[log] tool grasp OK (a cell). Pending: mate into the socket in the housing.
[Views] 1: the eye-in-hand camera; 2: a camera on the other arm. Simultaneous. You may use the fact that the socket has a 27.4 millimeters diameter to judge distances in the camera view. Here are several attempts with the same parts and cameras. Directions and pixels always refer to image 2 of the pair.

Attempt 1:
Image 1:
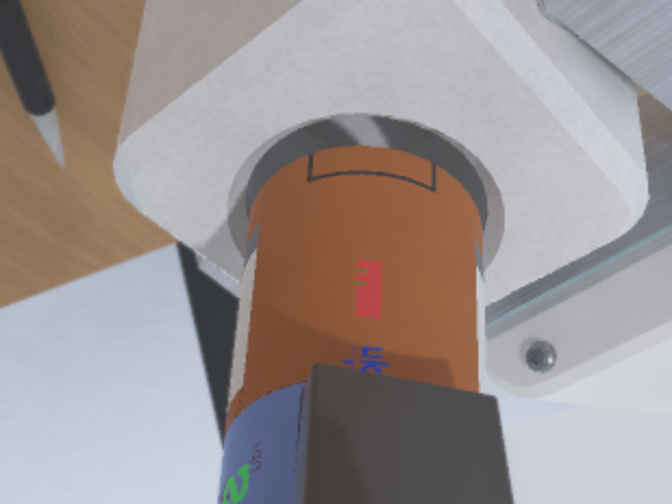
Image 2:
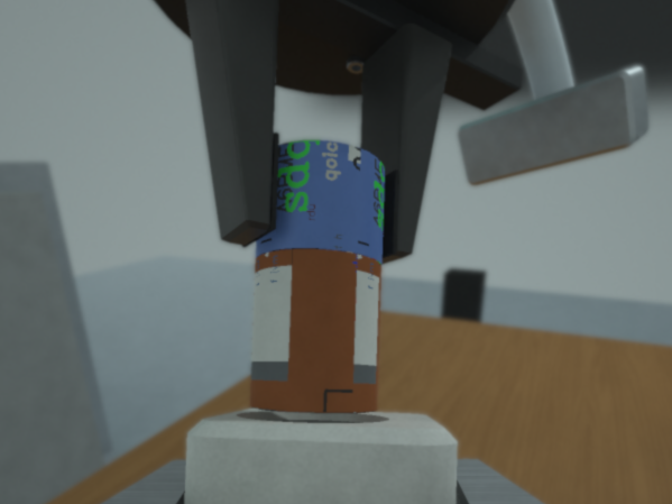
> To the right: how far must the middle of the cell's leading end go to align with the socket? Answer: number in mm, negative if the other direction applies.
0
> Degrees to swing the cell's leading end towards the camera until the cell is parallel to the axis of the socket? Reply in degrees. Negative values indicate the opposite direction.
0

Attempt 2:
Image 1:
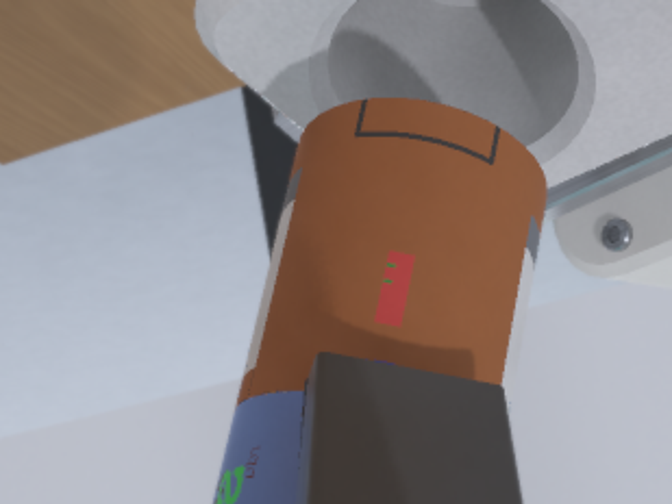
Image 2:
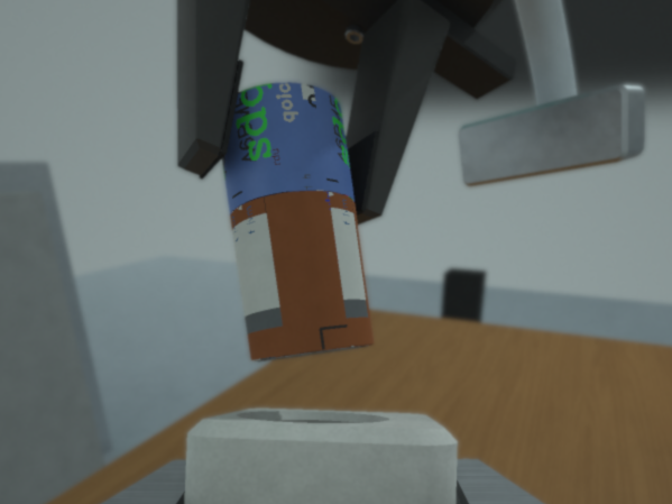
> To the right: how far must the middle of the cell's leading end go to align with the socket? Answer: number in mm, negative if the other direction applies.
1
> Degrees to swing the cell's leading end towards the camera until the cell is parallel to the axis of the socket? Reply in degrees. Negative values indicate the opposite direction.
2

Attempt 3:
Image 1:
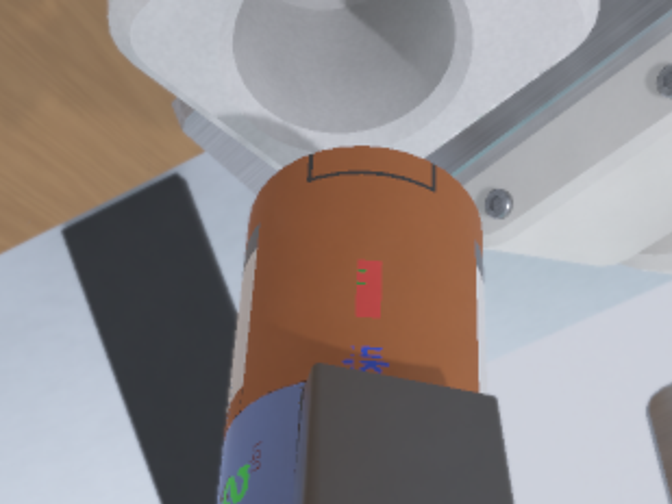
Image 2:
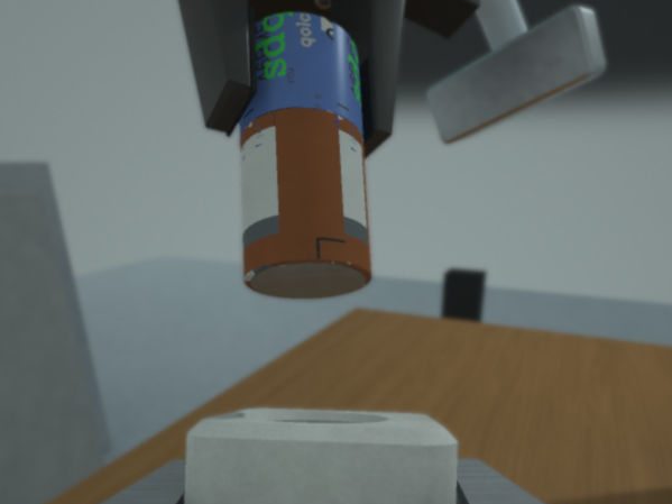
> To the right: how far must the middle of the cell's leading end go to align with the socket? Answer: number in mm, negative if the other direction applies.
2
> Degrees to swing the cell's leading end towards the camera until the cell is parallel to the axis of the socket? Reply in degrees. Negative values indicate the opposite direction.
-7
